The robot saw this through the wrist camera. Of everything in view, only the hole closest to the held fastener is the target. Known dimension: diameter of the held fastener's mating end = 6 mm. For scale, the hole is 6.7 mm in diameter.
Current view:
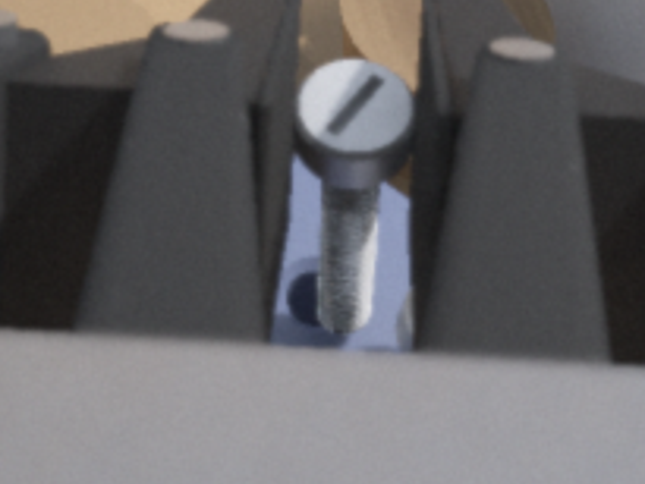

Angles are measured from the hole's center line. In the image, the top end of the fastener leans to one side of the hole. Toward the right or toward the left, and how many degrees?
Toward the left, 9°
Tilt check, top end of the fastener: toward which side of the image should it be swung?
Right
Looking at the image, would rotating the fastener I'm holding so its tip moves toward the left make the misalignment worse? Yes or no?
No
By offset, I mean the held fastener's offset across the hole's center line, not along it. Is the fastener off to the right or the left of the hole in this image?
The right
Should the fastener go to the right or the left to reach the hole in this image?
The left
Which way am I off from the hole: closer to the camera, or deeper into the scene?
Closer to the camera.
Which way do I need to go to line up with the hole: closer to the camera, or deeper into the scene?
Deeper into the scene.
